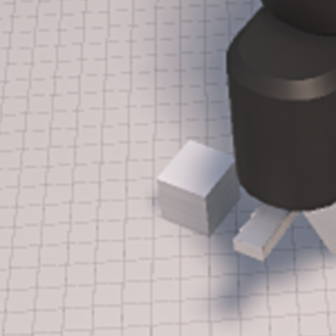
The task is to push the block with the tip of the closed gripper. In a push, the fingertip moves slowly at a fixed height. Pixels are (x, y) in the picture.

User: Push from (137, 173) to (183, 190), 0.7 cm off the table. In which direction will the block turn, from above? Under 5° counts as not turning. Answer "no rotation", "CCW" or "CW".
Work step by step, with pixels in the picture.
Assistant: In the picture, it goes mostly right.
The center of mass is at (199, 188). Projected to the push's height, it's at (200, 196).
The push's line passes through the center of mass.
Pushing right, through the center of mass, slides it with almost no turn.
Answer: no rotation
